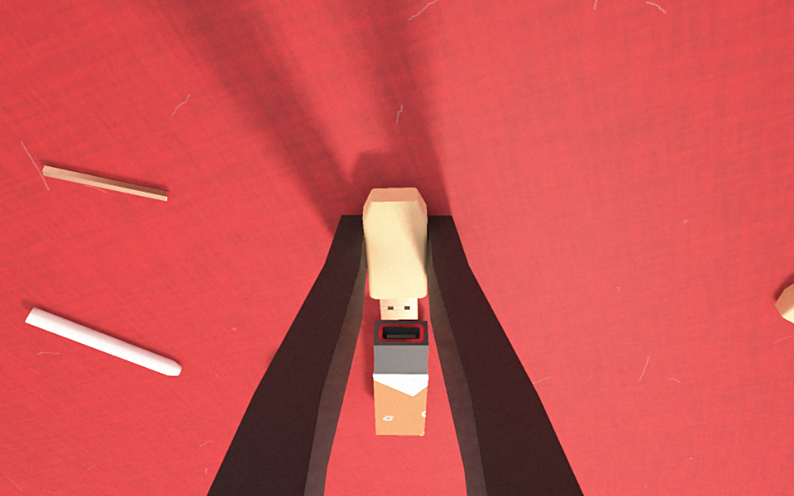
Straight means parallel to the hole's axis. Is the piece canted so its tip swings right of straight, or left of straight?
Right
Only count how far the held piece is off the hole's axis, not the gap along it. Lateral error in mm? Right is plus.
-0.7 mm
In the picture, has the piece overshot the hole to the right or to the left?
It has overshot to the left.
